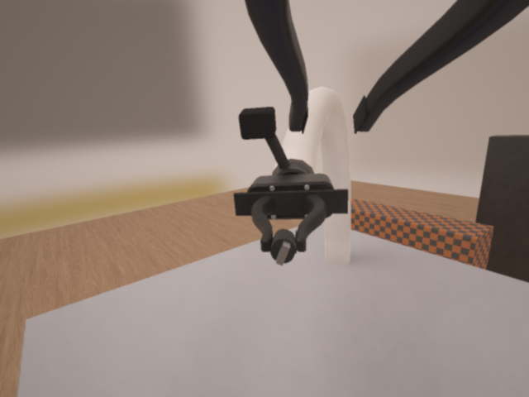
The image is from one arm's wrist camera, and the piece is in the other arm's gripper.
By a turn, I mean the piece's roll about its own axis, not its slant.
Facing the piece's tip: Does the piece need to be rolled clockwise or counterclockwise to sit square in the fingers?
Counterclockwise
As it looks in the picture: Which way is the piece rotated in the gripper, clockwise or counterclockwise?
Clockwise
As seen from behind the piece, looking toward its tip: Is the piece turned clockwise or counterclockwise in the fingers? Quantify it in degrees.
Counterclockwise, 23°
